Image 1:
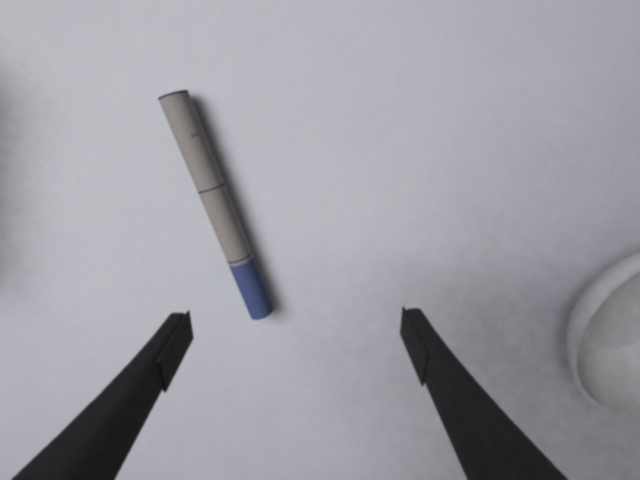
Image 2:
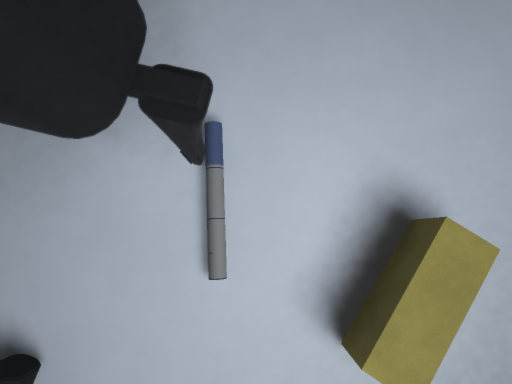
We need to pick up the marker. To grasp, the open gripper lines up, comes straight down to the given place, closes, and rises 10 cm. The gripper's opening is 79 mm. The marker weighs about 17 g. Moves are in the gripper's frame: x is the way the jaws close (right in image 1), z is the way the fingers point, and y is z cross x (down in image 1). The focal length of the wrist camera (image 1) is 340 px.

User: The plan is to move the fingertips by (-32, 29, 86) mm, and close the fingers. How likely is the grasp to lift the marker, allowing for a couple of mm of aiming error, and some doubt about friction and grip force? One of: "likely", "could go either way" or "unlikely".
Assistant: could go either way
